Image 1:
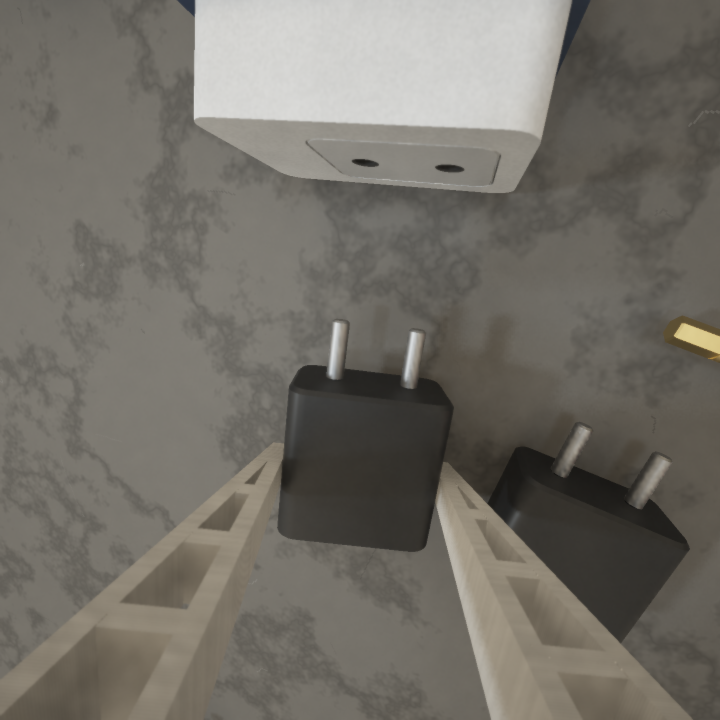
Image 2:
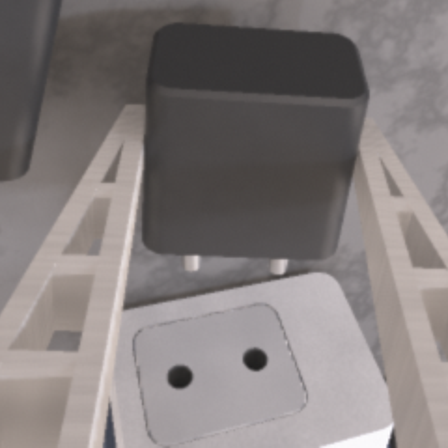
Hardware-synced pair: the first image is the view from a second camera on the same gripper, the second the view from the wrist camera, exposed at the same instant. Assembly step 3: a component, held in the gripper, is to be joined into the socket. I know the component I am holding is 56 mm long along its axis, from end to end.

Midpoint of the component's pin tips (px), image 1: (379, 324)
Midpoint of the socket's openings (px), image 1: (406, 165)
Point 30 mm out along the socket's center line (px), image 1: (387, 300)
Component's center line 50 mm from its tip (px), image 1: (354, 501)
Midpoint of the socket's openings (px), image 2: (218, 367)
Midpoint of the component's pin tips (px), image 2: (234, 266)
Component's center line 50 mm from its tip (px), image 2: (255, 83)
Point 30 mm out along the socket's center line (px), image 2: (227, 285)
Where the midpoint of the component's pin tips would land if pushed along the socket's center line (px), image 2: (222, 367)
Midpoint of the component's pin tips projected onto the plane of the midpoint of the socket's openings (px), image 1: (402, 165)
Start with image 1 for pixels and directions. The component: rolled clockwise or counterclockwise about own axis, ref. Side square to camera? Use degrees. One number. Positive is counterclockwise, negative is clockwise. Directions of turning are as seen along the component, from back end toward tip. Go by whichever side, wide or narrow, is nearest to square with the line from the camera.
-4
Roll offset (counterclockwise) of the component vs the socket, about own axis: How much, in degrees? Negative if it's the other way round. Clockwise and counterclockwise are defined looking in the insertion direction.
-16
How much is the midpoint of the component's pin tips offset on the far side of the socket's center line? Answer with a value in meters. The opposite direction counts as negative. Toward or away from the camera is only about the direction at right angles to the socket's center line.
0.000
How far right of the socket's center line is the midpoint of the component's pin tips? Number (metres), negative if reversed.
-0.001
